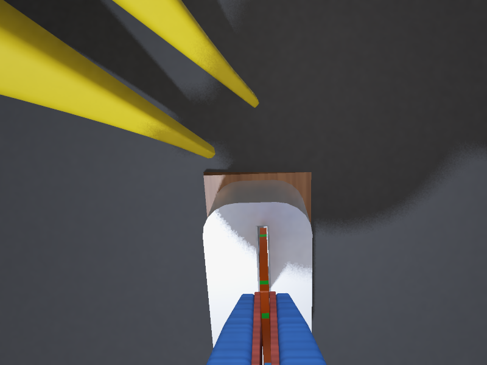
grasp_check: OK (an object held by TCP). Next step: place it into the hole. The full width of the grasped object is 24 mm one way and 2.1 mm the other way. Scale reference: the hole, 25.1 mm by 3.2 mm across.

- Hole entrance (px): (263, 262)
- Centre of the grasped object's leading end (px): (264, 260)
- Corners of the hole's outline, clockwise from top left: (257, 227), (267, 227), (269, 294), (260, 294)
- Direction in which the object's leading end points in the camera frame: [0.05, -0.33, 0.94]
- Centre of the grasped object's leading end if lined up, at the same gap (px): (263, 264)
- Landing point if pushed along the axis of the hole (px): (264, 258)
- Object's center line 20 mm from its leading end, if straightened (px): (264, 299)
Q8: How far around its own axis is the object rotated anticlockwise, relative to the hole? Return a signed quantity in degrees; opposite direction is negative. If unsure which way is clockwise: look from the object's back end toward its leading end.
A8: 1
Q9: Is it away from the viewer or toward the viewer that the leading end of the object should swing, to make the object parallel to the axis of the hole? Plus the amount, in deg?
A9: Away, 2 degrees
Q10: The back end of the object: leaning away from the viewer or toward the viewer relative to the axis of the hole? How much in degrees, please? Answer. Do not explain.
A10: Away, 2 degrees
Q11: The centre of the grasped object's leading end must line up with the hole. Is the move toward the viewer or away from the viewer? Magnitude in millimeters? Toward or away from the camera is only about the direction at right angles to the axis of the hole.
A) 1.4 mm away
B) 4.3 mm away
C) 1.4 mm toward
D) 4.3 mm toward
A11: A
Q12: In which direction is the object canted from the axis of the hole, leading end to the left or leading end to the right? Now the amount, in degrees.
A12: Left, 1 degree
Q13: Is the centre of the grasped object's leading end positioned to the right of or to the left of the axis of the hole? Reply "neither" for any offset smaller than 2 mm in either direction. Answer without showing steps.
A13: neither
